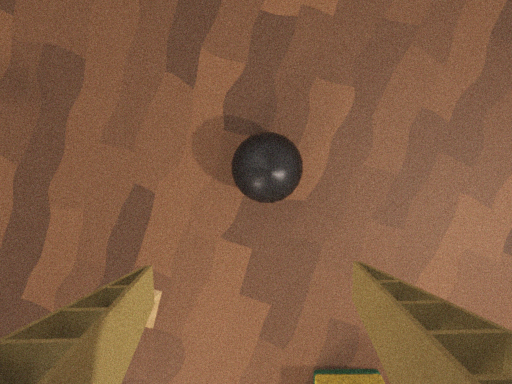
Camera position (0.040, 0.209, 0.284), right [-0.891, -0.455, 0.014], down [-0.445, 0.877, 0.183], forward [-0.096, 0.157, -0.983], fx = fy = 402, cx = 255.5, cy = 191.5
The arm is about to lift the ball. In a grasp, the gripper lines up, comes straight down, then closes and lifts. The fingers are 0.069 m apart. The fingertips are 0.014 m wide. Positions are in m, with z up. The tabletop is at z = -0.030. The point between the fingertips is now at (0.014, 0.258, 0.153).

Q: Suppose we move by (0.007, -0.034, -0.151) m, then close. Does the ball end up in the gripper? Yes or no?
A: Yes

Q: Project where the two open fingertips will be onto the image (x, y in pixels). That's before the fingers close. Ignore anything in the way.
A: (215, 150) and (314, 148)

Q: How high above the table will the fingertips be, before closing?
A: 0.031 m

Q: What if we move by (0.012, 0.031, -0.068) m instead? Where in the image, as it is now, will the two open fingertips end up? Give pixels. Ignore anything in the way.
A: (139, 271) and (271, 269)

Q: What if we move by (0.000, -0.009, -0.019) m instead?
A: (174, 245) and (351, 241)

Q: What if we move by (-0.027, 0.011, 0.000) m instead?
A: (211, 341) and (404, 337)

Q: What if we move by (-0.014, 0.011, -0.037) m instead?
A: (191, 284) and (346, 281)

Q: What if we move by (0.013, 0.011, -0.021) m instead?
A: (125, 272) and (298, 268)

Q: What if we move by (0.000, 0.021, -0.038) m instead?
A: (153, 290) and (308, 287)

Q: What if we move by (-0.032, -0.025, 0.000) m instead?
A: (269, 264) and (468, 260)
